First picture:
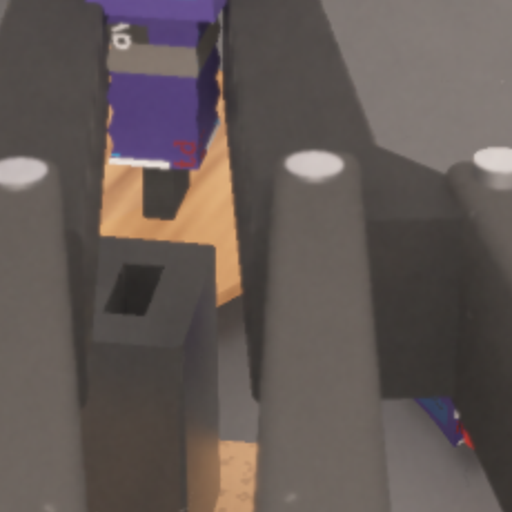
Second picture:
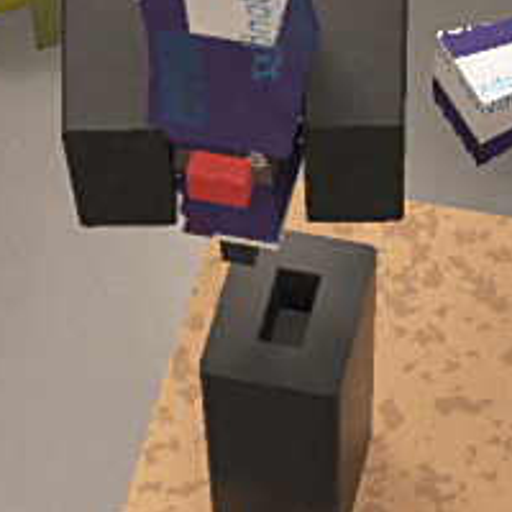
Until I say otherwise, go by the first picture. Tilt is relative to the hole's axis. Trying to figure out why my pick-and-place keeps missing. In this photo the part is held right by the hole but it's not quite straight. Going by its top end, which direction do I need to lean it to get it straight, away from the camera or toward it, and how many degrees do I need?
Toward the camera, 5°
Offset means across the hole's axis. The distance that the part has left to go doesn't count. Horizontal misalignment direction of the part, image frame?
right
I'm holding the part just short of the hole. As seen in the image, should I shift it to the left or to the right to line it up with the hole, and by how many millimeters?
To the left, 4.2 mm
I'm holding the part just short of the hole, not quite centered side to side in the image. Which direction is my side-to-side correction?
Leftward.
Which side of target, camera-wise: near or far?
Near.
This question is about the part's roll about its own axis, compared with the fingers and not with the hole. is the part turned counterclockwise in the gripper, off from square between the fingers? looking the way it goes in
no
